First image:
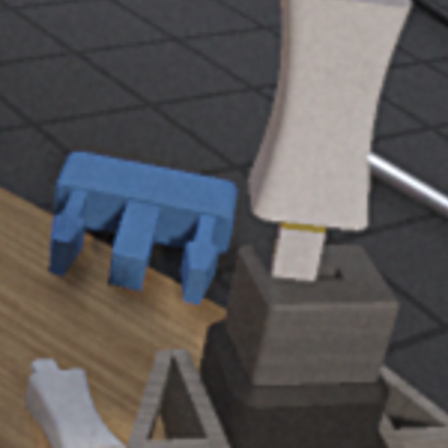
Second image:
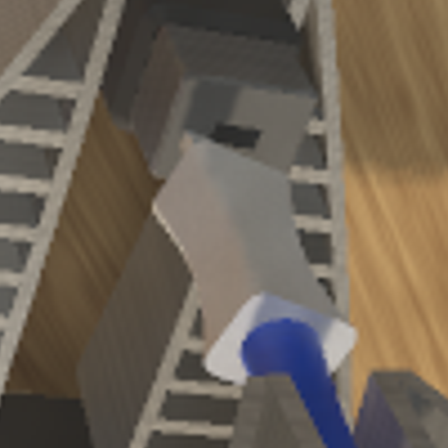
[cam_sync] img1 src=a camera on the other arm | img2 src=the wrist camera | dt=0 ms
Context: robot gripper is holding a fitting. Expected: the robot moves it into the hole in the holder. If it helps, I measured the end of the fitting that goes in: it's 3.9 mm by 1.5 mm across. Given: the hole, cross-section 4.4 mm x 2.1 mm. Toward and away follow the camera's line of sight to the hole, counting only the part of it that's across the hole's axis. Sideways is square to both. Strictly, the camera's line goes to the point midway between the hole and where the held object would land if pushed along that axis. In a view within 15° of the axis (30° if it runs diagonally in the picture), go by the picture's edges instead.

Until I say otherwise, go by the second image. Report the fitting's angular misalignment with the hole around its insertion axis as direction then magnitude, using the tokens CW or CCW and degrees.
CW 14

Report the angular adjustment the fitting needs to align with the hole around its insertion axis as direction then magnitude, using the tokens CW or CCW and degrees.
CCW 14

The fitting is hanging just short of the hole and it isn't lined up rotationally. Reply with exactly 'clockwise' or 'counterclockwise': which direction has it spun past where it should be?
clockwise

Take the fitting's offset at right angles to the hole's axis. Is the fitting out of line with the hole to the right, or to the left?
left

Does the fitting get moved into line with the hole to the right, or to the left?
right

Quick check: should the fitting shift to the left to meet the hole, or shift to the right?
It should shift to the right.
